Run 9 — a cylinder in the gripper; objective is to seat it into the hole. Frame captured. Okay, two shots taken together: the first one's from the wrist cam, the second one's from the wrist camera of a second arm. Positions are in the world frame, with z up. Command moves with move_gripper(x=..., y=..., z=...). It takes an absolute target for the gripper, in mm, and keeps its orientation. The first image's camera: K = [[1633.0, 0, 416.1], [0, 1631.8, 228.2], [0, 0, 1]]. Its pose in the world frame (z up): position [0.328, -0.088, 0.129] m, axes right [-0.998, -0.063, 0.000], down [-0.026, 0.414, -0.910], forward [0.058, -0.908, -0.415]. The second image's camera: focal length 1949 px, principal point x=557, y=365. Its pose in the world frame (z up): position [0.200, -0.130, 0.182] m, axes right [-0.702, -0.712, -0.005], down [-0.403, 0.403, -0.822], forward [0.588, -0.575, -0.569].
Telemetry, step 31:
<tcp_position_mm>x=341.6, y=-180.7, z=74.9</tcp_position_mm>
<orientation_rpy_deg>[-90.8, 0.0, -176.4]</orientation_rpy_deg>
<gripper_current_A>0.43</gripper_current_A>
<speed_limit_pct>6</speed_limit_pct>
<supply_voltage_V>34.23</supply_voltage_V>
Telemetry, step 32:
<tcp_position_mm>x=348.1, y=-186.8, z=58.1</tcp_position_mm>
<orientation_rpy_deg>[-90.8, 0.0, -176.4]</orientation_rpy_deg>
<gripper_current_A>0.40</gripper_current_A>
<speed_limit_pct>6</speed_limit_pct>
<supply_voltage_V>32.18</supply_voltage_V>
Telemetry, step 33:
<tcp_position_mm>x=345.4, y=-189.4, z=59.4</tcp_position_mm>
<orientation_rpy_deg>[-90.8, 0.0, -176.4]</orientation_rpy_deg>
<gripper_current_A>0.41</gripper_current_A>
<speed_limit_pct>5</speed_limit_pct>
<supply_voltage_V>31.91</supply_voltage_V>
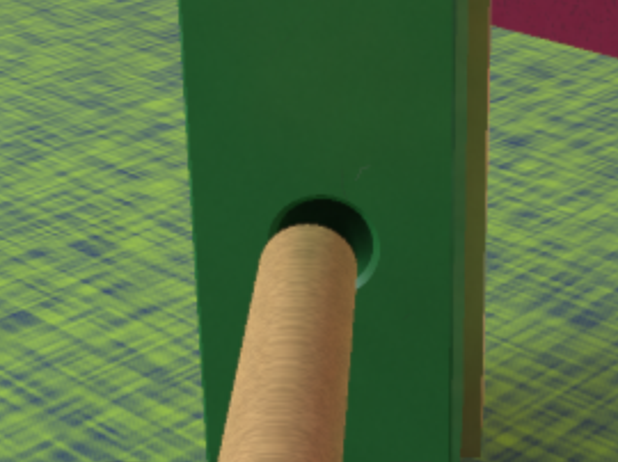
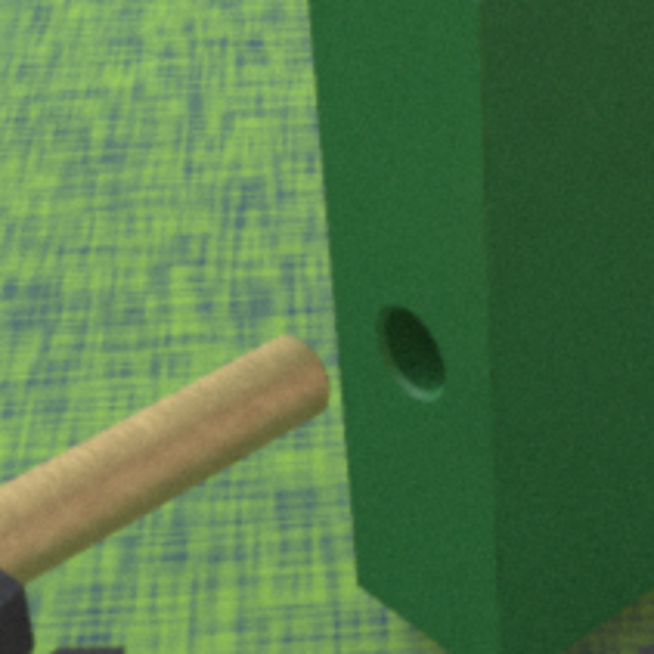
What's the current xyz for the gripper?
x=345.4, y=-189.4, z=59.4
